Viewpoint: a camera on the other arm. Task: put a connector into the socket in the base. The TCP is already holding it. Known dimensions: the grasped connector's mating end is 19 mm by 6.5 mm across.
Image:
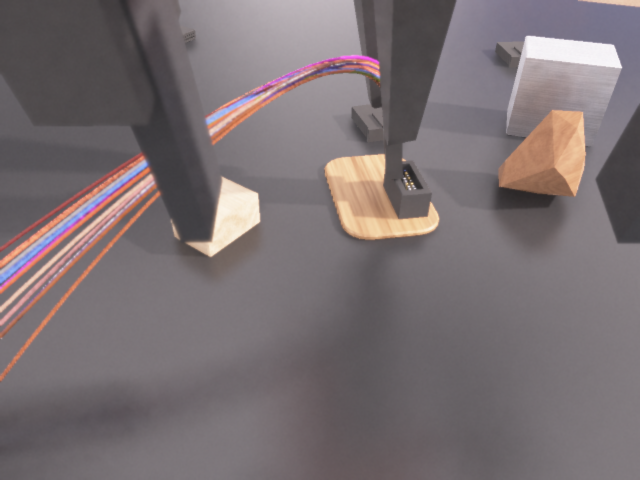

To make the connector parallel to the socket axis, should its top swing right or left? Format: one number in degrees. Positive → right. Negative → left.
6
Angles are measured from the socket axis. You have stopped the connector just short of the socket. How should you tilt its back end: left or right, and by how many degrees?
Right, 6°
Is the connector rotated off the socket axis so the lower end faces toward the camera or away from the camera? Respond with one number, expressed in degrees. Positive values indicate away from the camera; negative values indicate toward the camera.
7
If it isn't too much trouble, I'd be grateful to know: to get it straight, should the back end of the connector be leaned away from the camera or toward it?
Away
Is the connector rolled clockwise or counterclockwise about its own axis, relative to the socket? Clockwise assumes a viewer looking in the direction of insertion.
clockwise
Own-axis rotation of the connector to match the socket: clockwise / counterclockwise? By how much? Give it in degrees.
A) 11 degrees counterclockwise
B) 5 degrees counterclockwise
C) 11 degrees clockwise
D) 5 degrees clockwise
A
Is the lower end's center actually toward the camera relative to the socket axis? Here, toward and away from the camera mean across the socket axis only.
no
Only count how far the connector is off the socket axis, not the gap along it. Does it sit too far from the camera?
Yes.
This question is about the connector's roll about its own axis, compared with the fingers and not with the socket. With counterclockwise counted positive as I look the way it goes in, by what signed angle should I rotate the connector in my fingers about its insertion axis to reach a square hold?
11°
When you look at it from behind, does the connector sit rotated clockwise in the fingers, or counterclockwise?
clockwise
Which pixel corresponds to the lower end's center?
(393, 165)
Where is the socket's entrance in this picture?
(407, 176)
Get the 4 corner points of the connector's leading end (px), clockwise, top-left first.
(384, 152), (399, 151), (402, 179), (386, 180)
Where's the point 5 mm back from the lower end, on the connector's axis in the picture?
(392, 155)
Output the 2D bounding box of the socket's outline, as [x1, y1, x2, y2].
[393, 163, 423, 190]
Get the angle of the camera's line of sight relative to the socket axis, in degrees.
58 degrees
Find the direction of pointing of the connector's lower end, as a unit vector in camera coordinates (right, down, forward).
[0.11, 0.70, 0.70]
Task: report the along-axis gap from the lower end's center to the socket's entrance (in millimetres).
1.4 mm
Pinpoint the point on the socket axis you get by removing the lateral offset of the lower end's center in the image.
(408, 173)
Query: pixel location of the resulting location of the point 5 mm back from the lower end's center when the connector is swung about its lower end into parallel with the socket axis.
(394, 155)
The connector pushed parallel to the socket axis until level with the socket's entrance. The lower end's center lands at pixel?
(392, 168)
